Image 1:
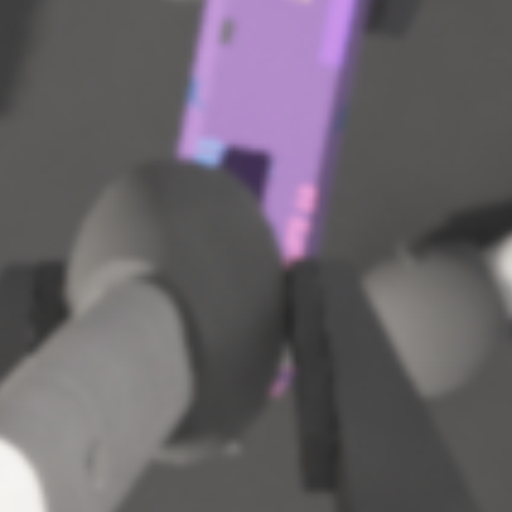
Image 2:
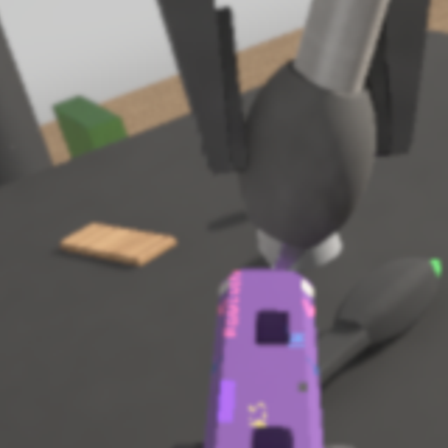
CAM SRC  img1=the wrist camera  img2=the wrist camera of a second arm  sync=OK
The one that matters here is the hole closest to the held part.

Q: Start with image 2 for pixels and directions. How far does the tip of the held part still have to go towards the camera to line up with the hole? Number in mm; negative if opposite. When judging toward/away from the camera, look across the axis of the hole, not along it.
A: 0

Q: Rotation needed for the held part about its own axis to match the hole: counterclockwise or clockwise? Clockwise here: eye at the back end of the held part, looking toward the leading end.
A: Clockwise

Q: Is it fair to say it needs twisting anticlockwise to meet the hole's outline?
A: No

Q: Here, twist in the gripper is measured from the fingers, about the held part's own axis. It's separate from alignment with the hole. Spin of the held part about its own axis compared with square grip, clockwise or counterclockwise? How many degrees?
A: Counterclockwise, 11 deg

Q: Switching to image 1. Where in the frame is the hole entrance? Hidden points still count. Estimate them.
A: [239, 201]

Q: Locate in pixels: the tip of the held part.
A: [235, 242]

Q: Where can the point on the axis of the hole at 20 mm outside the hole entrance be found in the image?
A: [233, 276]

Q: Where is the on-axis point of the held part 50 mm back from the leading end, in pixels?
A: [32, 479]

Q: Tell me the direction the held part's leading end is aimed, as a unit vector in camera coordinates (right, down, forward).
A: [0.25, -0.15, 0.96]

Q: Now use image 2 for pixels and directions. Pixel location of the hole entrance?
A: [272, 327]

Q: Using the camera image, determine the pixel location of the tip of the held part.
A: [274, 258]

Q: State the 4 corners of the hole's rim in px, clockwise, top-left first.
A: [255, 309], [289, 310], [290, 346], [253, 345]

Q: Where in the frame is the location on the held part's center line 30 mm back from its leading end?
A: [330, 63]

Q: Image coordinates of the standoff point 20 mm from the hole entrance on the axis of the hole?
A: [274, 205]

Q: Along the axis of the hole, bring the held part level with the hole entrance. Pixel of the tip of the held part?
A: [272, 327]

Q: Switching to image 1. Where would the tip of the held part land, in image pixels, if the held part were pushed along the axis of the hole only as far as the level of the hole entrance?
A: [238, 201]
